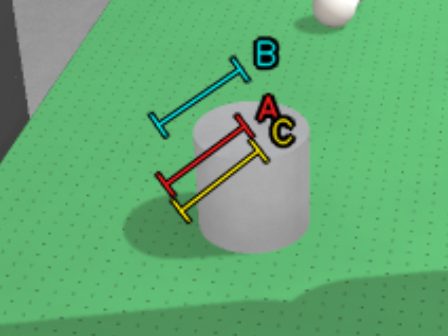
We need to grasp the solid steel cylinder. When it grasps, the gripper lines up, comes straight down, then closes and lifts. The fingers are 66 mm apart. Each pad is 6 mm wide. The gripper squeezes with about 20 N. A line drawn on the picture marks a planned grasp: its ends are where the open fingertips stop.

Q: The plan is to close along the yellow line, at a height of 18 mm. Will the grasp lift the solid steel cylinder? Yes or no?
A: No
